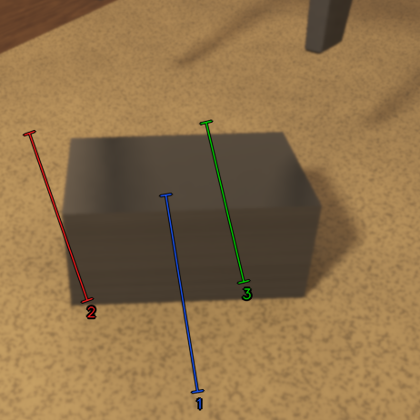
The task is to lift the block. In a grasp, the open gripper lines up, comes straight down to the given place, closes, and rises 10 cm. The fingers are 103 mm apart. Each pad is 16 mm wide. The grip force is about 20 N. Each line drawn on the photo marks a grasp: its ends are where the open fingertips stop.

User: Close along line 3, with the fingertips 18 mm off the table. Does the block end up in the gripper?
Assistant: Yes
